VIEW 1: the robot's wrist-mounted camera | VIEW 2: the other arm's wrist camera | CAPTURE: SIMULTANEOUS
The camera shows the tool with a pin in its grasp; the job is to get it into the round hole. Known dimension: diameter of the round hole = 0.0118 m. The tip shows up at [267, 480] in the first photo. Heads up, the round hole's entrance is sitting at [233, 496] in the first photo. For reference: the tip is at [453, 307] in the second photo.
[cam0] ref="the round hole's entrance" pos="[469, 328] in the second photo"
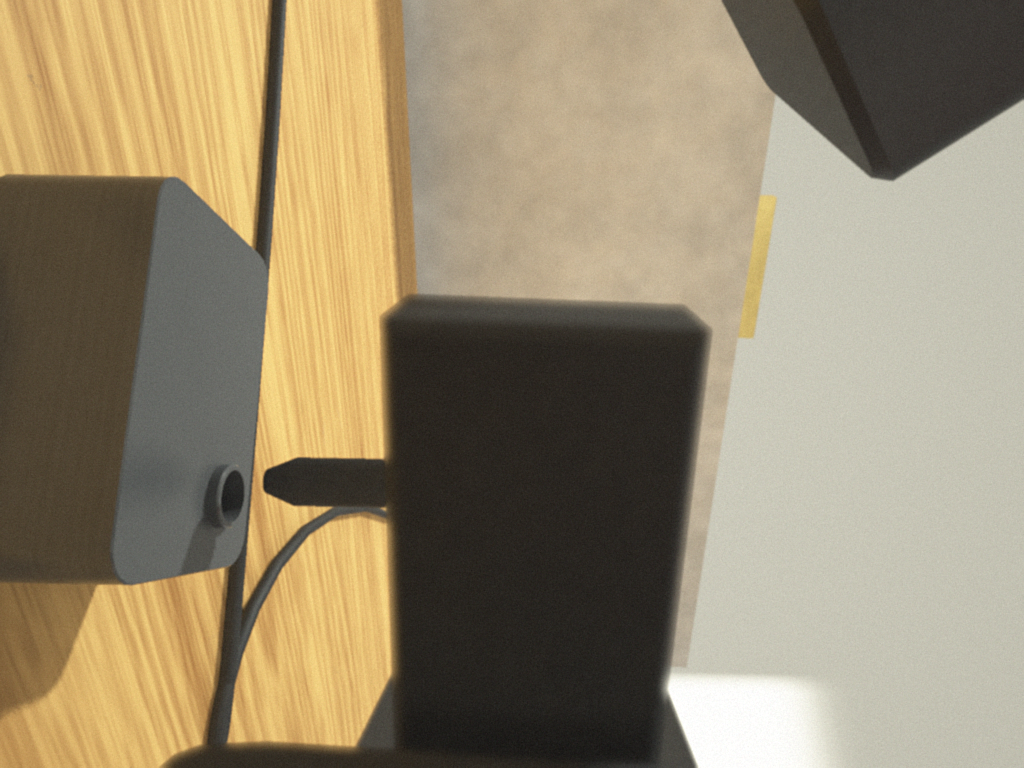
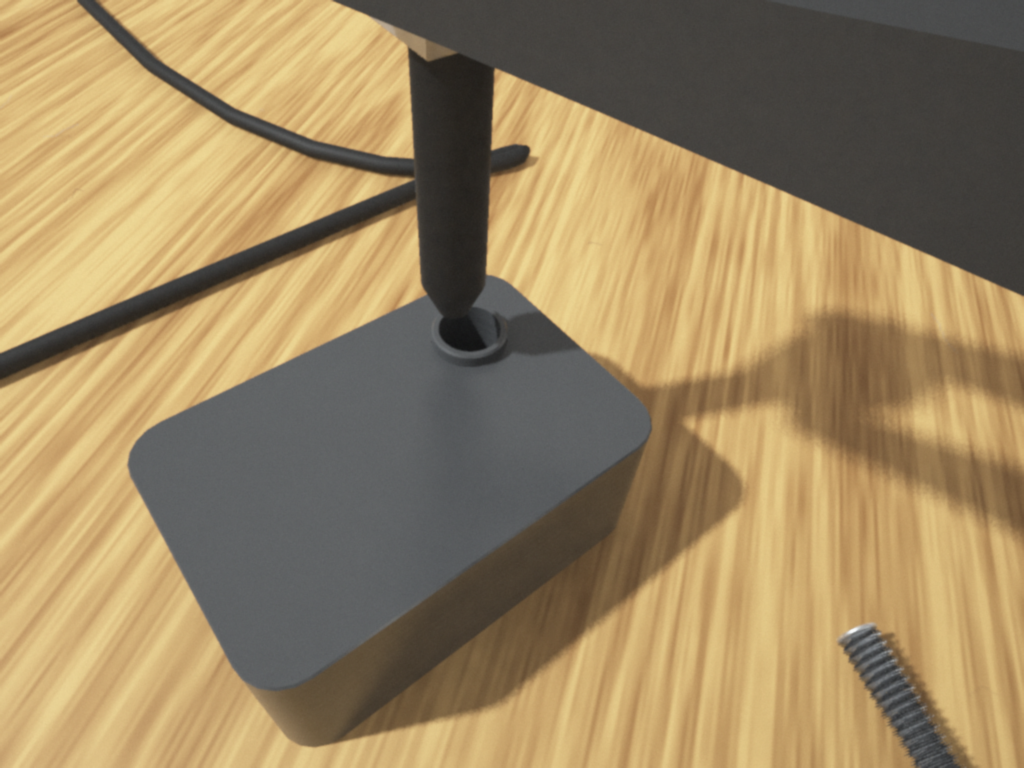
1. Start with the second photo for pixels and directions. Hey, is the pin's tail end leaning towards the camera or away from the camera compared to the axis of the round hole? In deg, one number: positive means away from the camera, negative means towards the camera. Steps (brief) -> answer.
If it were straight, the pin would be seen about 46° from end-on
It's seen about 46° from end-on
Its tail end leans 46 - 46 = 0°
Answer: 0
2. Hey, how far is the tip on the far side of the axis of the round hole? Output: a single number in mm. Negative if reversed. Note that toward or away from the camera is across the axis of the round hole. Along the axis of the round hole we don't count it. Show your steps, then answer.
The second photo: tip at [453, 307], round hole at [469, 328]
The first photo: tip at [267, 480], round hole at [233, 496]
Let g be the gap along the axis, d the offset away from the second photo's camera, and s the offset to the right in the second photo
s ≈ -2.9 mm
In the second photo it looks 3.7 mm out along the axis: 0.69 g + 0.72 d + 0.01 s = 3.7
In the first photo it looks 6.8 mm out along the axis: 0.91 g + 0.32 d - 0.25 s = 6.8
Solving: g = 7.3 mm, d = -1.8 mm
Answer: -1.8
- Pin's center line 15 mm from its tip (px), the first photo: [332, 482]
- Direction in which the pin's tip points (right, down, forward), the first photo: [-1.00, -0.02, 0.01]
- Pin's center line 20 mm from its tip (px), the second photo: [453, 215]
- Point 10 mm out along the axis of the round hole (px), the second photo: [470, 289]
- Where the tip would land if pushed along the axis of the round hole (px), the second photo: [453, 336]
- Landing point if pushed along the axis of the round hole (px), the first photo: [235, 480]
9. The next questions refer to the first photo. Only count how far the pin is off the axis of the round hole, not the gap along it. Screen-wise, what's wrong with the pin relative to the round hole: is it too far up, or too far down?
It's too far up on the screen.
